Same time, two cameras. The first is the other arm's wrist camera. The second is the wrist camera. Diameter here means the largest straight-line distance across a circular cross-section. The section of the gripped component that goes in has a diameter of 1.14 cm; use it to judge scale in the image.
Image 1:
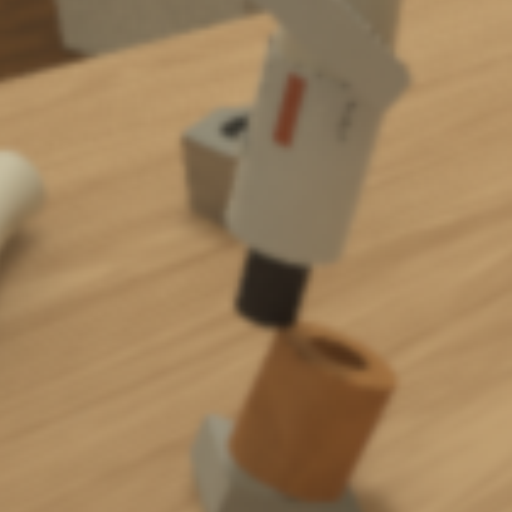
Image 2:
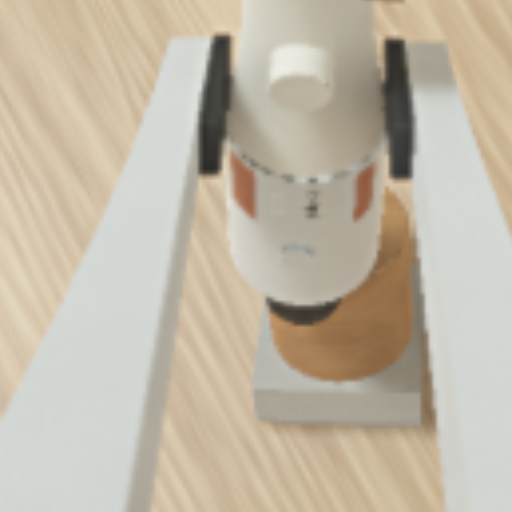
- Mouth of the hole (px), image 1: [339, 352]
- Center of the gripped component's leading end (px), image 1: [265, 313]
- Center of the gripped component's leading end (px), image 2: [303, 292]
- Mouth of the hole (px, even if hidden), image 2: [332, 226]
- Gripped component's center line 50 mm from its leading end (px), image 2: [307, 86]
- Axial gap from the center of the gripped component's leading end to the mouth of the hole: 1.3 mm
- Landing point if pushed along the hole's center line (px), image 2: [303, 298]
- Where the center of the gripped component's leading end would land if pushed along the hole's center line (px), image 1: [262, 319]
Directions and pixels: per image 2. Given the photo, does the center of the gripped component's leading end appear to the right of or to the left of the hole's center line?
Left
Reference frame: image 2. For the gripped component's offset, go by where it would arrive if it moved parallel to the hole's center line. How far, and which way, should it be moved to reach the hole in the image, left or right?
5.4 mm right
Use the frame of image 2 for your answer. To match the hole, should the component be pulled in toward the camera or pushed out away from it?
Pushed out
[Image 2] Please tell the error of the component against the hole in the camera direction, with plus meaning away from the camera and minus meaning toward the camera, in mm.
-13.6 mm
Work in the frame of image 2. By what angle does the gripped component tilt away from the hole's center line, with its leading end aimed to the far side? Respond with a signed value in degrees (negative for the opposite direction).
11
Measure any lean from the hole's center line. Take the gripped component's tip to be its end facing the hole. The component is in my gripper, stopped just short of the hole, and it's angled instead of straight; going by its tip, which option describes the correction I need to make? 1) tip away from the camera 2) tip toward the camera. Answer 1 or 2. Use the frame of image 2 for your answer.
2
